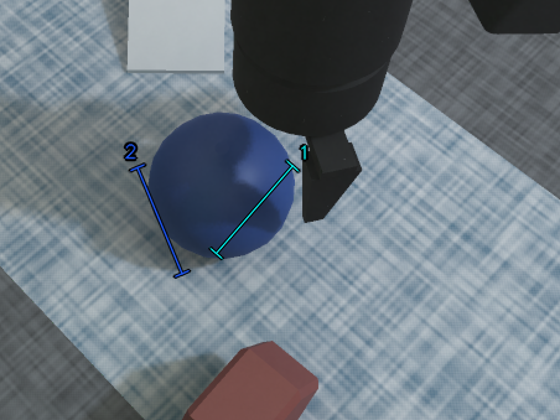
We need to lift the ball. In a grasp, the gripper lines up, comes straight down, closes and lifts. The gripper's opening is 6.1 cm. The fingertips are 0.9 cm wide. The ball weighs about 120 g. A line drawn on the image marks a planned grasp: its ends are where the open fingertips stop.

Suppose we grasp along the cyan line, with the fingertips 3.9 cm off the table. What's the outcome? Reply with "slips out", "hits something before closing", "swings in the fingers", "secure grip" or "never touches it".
hits something before closing
